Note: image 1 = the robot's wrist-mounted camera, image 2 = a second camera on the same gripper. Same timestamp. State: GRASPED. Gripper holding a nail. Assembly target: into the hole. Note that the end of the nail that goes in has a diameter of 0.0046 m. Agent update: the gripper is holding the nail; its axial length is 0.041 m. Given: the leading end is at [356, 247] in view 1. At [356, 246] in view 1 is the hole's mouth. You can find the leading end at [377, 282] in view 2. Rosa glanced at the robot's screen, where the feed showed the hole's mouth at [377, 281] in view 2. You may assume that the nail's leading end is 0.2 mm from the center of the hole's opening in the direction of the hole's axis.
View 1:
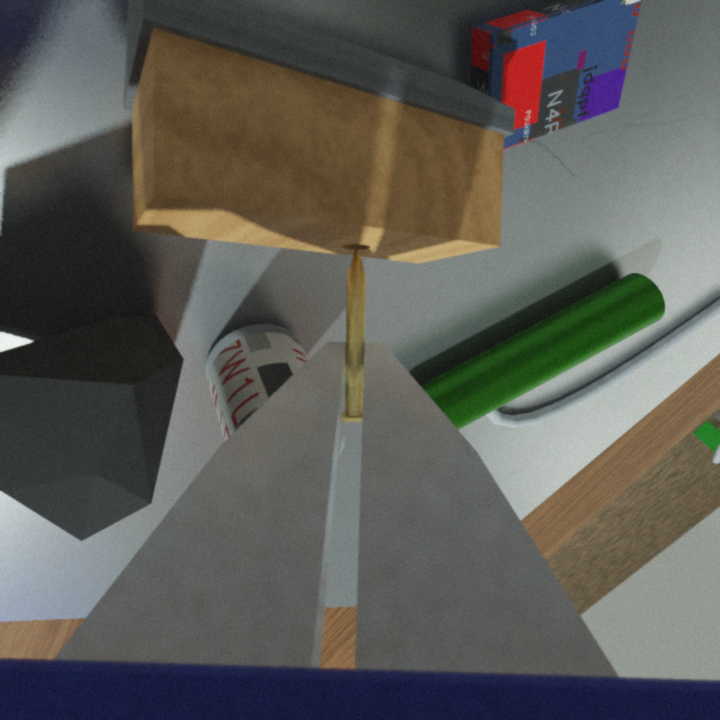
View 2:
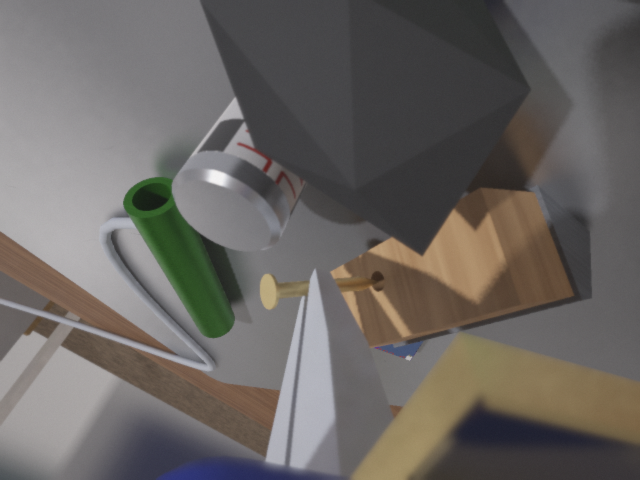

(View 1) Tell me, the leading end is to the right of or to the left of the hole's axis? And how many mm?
0.2 mm right

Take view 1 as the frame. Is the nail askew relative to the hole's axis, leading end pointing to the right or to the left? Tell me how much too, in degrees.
0°
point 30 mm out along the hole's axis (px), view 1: [354, 371]
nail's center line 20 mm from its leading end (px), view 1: [355, 330]
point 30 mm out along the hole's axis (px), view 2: [302, 287]
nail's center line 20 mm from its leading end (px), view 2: [329, 286]
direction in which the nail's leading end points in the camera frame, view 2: [0.83, -0.01, 0.56]
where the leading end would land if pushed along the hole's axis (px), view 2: [377, 282]
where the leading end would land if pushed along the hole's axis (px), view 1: [356, 246]

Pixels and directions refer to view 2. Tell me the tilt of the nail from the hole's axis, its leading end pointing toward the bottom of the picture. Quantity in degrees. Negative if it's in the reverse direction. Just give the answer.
0
